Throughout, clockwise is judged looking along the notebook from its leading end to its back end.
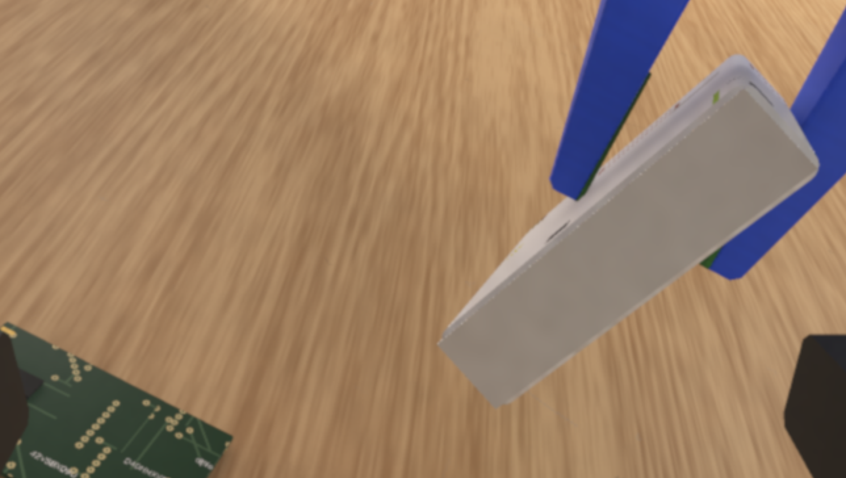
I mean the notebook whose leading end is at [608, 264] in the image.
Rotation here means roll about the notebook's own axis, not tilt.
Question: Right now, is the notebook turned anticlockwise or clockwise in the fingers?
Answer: clockwise
